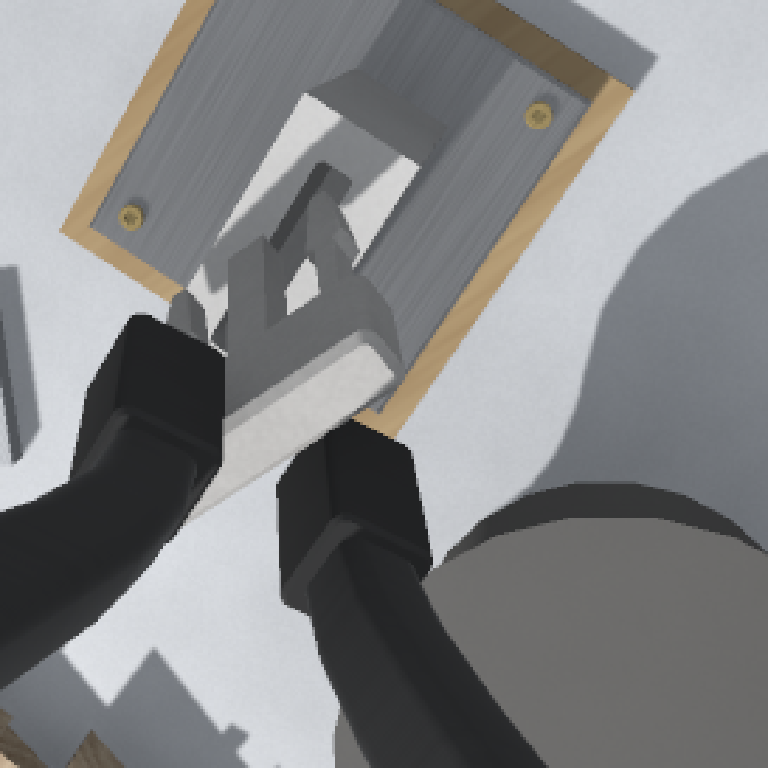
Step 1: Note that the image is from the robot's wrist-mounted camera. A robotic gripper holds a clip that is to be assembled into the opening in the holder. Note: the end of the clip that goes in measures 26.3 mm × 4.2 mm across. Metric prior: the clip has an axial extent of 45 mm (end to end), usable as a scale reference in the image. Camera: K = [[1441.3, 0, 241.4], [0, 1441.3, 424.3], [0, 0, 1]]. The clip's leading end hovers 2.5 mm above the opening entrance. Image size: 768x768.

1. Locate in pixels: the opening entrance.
[279, 262]

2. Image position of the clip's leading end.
[256, 257]

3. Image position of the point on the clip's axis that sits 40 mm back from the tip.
[259, 417]

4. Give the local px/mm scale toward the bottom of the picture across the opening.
8.0

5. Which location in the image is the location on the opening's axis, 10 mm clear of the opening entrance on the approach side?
[263, 278]

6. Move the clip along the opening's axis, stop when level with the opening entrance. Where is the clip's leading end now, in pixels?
[260, 254]

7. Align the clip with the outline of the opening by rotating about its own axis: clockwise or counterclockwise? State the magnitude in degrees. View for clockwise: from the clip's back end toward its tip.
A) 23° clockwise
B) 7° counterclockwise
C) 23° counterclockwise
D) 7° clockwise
C

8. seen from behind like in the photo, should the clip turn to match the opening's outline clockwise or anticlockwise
anticlockwise

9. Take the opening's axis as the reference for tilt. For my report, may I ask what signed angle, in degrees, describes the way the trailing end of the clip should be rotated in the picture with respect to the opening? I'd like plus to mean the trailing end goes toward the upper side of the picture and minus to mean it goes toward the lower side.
+12°

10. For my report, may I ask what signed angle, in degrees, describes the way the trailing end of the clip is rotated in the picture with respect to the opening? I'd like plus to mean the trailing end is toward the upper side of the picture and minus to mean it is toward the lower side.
-12°

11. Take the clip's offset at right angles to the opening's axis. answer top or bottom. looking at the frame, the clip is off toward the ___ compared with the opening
top

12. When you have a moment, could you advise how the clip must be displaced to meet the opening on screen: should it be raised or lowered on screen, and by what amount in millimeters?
Lowered, 1.0 mm

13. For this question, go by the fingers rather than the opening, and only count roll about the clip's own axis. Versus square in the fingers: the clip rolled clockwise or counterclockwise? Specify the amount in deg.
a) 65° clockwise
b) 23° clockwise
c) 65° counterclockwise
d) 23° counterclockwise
b

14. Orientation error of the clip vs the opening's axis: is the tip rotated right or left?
left
